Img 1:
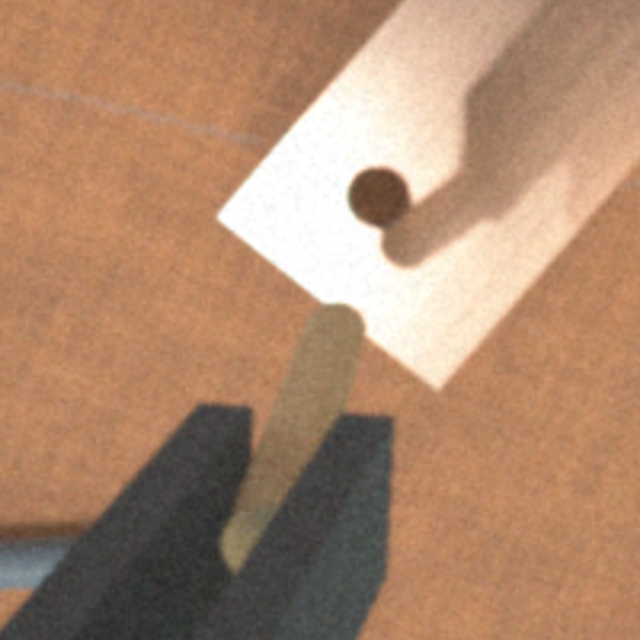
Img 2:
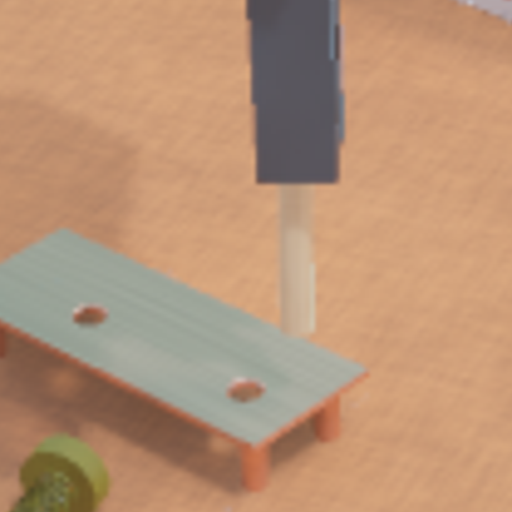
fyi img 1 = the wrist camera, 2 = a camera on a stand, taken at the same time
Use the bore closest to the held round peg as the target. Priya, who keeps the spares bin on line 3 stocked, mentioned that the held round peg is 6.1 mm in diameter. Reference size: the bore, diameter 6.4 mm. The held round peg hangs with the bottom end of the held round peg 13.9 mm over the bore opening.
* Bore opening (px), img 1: (378, 197)
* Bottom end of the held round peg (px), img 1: (336, 328)
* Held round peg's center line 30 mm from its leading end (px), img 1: (291, 462)
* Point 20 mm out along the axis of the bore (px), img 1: (339, 254)
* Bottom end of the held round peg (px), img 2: (297, 328)
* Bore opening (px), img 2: (245, 390)
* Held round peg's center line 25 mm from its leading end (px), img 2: (295, 198)
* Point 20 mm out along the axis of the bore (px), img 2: (240, 294)
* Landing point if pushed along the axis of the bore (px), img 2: (299, 394)
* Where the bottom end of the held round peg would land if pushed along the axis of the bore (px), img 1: (363, 283)
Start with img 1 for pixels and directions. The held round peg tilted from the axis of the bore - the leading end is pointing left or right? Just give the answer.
Left
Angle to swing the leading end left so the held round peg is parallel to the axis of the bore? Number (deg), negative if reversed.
-5
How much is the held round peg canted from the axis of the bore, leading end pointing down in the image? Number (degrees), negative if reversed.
-1
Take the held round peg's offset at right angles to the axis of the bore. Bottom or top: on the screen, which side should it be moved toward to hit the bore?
top
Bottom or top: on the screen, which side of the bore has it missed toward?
bottom
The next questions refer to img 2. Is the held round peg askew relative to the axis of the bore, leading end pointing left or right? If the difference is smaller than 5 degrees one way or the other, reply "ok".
ok
